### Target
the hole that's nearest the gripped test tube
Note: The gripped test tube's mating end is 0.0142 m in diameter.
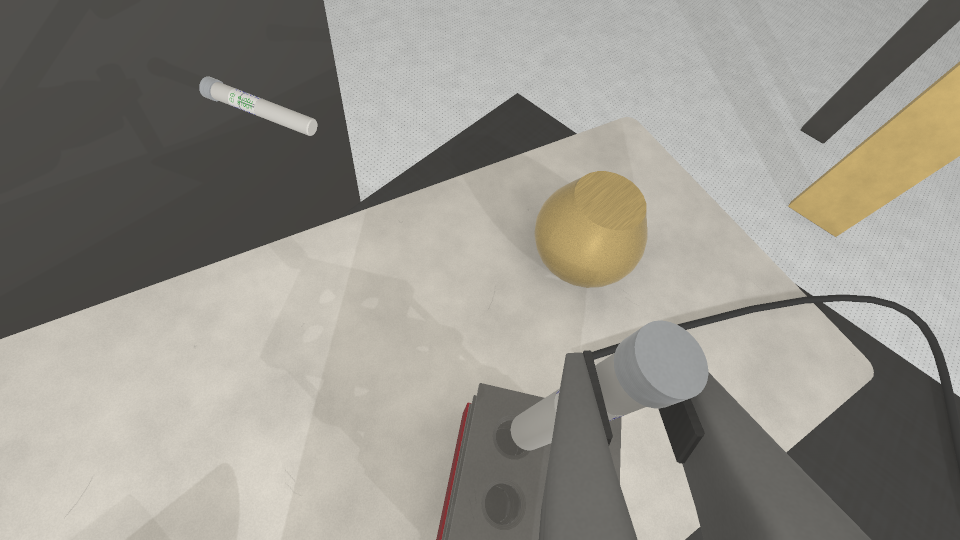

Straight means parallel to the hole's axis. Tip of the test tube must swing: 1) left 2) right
2
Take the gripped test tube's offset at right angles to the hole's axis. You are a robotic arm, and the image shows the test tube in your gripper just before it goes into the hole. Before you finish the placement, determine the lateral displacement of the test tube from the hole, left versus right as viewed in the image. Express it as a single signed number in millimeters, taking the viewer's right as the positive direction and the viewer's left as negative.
+2.5 mm
